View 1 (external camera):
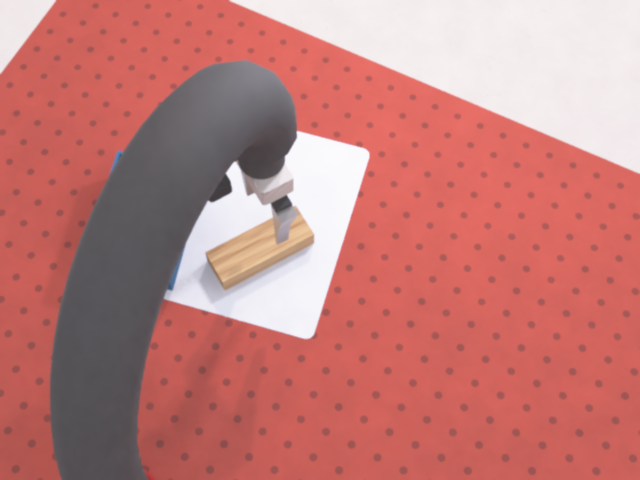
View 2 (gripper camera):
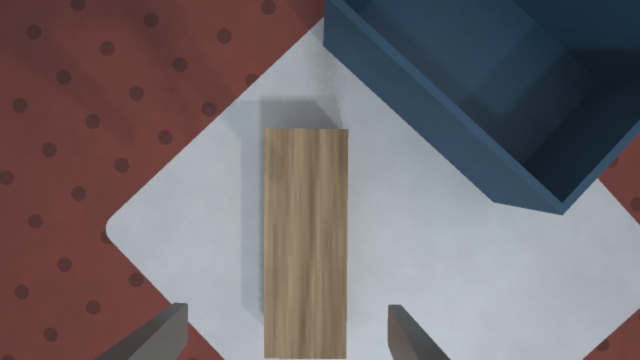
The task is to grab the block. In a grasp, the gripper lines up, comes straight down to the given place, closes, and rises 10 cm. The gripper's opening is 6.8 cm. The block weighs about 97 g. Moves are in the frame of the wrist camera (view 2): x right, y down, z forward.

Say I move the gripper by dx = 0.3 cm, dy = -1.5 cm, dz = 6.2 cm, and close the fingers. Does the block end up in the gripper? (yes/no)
no

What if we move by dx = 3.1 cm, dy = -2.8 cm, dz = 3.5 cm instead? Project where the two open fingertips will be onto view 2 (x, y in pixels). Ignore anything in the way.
[288, 224] and [440, 225]

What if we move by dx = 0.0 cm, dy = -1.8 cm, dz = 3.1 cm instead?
[216, 250] and [373, 252]
